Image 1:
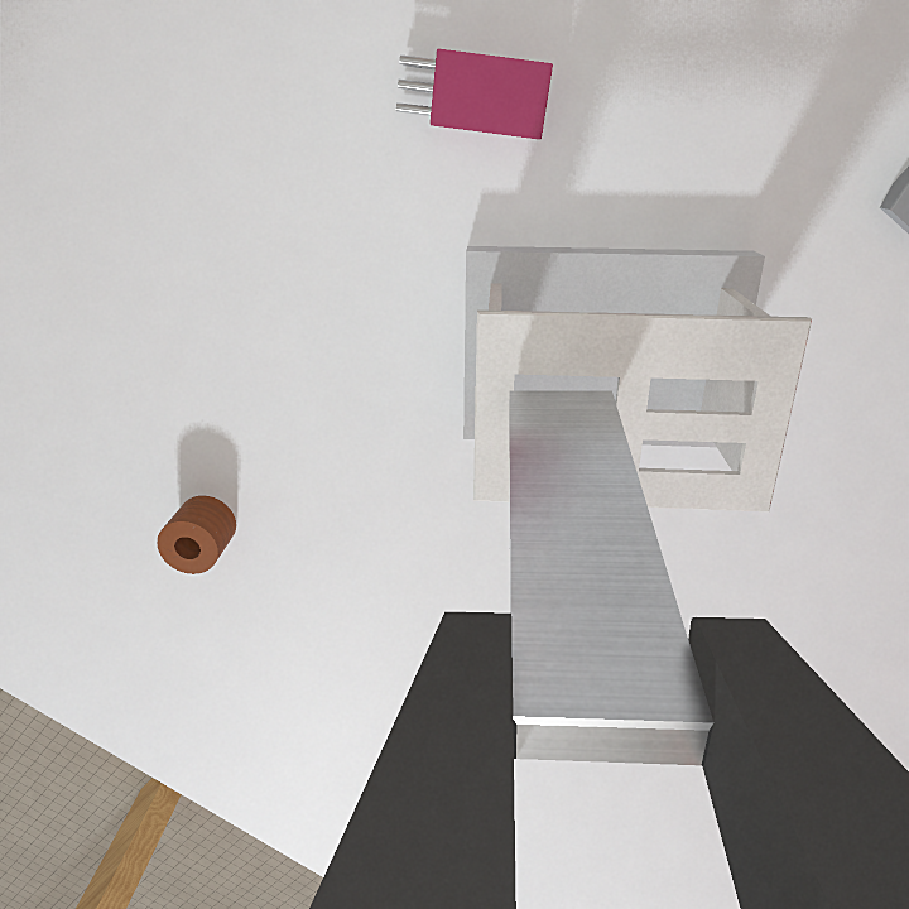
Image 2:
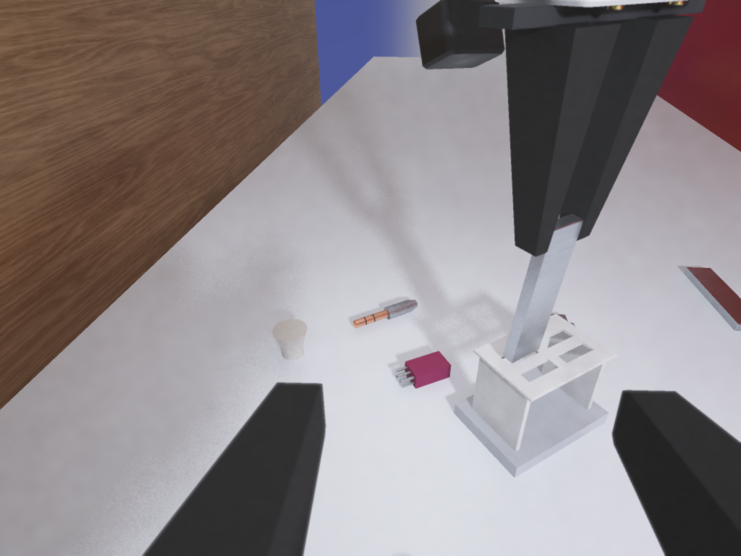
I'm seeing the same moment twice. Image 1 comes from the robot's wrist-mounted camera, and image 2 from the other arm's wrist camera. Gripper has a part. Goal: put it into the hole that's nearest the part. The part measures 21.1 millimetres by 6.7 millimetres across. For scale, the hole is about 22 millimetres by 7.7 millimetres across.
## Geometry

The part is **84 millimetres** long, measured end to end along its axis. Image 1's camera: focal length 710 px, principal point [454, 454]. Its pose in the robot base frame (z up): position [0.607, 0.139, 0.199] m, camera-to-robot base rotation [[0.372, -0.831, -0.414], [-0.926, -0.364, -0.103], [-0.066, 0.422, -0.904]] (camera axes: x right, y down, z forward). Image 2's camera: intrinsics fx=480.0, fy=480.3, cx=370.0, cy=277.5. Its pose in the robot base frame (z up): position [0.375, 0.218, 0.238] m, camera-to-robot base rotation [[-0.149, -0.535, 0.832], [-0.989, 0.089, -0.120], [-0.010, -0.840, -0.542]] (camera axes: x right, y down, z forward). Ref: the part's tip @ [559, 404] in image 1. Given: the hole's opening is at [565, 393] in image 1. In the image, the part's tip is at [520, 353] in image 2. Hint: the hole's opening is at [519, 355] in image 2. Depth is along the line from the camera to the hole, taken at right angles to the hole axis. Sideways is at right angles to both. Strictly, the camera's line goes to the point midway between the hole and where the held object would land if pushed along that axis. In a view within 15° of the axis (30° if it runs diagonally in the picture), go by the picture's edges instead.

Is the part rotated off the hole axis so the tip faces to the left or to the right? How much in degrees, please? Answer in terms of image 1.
1 deg right
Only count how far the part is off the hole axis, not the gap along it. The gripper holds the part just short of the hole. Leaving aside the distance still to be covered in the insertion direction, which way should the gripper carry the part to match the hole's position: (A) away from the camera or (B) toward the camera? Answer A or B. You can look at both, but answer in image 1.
B
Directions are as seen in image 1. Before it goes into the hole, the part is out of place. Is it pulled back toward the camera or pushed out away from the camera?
Pushed out
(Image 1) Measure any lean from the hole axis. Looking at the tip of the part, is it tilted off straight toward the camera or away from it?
Toward
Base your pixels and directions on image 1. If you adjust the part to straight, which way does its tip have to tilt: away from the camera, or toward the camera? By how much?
Away from the camera, 5 degrees
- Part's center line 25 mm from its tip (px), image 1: [568, 464]
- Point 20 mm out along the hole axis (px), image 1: [573, 429]
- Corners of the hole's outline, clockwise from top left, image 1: [514, 374], [619, 377], [616, 411], [512, 408]
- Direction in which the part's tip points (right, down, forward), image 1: [0.06, -0.50, 0.87]
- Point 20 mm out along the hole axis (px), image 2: [525, 327]
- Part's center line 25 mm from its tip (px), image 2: [531, 319]
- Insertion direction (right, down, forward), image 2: [0.01, 0.84, 0.54]
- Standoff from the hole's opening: 3 mm
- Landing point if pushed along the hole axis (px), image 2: [519, 357]
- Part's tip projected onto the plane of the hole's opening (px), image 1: [558, 398]
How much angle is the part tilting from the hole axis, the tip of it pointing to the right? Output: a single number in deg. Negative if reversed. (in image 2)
-4
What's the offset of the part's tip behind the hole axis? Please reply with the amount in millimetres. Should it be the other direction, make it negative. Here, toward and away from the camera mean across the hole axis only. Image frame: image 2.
-2
